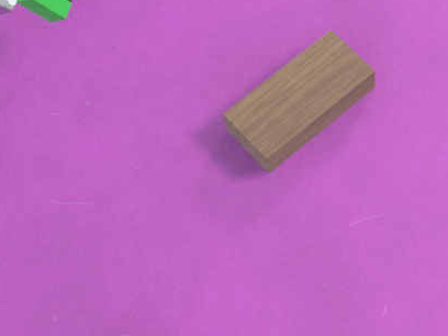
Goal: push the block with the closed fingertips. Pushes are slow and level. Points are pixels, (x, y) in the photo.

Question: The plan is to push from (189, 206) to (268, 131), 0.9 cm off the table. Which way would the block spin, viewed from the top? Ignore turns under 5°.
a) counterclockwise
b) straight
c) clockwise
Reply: b
